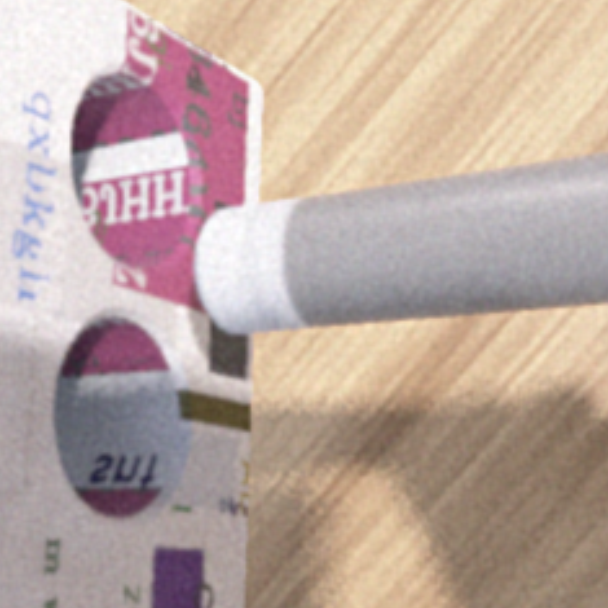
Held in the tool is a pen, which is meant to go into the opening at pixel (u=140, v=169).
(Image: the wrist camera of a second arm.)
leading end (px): (223, 272)
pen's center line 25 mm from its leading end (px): (514, 239)
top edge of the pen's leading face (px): (216, 223)
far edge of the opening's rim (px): (195, 164)
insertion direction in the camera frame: [-0.82, 0.06, 0.57]
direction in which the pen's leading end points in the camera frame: [-0.82, 0.06, 0.57]
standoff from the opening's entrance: 10 mm
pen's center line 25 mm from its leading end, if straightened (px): (514, 239)
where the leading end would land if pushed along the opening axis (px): (128, 283)
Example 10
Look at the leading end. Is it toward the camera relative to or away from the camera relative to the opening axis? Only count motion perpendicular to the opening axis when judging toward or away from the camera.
toward
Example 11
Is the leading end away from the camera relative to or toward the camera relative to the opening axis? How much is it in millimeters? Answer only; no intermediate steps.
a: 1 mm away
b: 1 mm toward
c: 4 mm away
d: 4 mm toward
d
